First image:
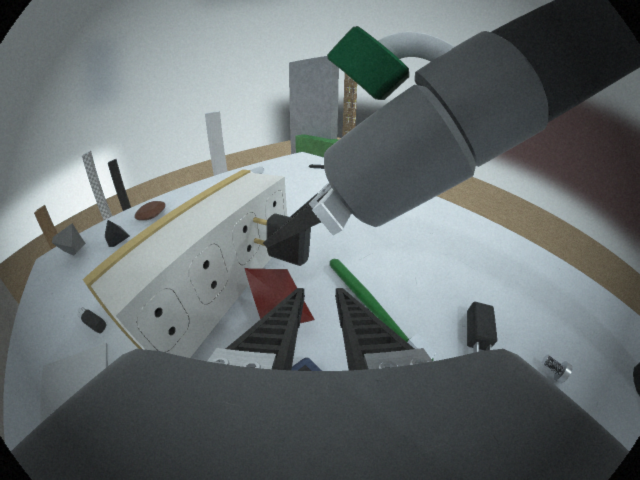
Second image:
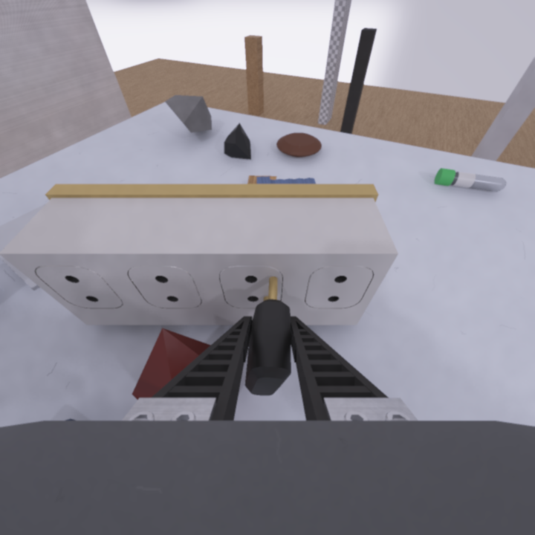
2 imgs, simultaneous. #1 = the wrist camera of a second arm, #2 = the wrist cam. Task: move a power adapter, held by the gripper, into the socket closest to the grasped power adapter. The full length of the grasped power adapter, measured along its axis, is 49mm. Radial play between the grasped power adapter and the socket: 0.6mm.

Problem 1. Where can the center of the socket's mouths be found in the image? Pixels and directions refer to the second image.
(252, 289)
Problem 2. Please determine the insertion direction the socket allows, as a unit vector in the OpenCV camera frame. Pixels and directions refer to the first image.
[-0.93, -0.21, 0.29]
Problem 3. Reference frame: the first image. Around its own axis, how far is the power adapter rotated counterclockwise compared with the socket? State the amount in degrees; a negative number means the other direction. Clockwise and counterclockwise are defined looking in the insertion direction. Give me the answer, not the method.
-10
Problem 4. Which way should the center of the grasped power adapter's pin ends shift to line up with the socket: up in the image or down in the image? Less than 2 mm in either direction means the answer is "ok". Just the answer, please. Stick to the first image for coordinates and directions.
down
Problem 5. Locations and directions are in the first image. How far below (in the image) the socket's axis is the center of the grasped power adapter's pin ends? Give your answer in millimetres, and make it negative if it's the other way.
-8.6
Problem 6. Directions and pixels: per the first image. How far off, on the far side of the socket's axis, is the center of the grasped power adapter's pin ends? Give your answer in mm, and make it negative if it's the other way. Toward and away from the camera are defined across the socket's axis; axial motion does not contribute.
5.7
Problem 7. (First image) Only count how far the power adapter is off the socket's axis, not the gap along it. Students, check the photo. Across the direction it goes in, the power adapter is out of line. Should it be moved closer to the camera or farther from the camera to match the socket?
Closer
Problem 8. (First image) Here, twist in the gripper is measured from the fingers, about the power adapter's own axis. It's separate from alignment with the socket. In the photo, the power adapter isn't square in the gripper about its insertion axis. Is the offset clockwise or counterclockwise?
Clockwise
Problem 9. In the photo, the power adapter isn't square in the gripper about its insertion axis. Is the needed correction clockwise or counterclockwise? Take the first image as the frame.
Counterclockwise
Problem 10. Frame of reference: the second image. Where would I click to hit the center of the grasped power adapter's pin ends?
(270, 288)
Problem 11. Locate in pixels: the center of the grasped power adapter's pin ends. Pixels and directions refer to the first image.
(254, 230)
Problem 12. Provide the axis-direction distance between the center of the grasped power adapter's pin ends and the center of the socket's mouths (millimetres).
1.1 mm
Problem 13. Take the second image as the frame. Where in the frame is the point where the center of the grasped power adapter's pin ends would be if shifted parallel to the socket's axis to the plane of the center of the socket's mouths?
(270, 286)
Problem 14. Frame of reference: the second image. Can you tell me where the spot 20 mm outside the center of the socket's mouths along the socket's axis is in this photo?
(250, 323)
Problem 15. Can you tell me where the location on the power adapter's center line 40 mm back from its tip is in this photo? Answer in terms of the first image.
(296, 242)
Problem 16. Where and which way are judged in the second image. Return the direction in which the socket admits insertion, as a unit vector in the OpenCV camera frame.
[0.00, -0.77, 0.64]
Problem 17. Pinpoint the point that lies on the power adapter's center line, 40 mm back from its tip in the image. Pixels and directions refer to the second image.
(266, 365)
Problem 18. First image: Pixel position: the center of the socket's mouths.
(247, 239)
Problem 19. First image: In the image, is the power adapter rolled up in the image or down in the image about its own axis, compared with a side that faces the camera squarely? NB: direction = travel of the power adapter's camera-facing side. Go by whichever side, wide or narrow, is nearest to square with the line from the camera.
down
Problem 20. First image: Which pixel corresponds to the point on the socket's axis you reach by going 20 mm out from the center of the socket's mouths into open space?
(267, 244)
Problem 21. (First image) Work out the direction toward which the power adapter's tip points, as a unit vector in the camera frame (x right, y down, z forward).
[-0.92, -0.25, 0.31]
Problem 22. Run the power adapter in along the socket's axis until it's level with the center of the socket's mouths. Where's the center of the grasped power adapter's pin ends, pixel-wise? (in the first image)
(253, 229)
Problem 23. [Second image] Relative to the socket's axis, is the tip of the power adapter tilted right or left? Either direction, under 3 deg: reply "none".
none
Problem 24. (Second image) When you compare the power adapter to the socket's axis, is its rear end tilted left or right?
left
